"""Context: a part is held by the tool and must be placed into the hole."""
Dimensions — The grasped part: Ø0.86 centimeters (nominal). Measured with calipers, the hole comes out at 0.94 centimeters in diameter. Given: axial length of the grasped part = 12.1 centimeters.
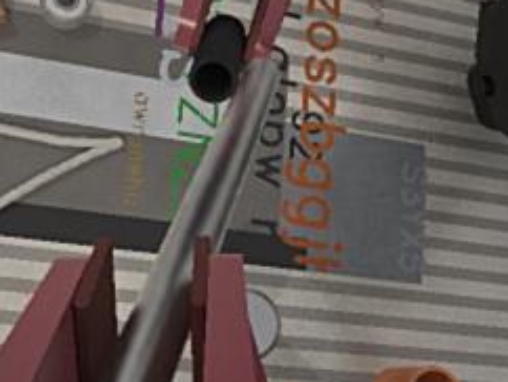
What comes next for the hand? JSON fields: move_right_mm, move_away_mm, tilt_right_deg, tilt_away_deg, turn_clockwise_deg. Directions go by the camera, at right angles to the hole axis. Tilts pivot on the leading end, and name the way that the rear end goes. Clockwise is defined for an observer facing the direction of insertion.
{"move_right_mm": -11.3, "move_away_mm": 5.8, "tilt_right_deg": 6, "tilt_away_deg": -1, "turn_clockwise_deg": 0}
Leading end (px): (262, 74)
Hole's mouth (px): (213, 80)
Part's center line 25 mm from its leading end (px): (245, 115)
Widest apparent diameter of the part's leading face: 36 px
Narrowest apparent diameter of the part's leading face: 34 px
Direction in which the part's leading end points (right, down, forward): [0.14, -0.48, 0.87]
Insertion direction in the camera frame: [0.04, -0.49, 0.87]
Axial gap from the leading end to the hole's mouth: 4.8 mm
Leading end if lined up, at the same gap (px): (211, 87)
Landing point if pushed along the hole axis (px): (263, 67)
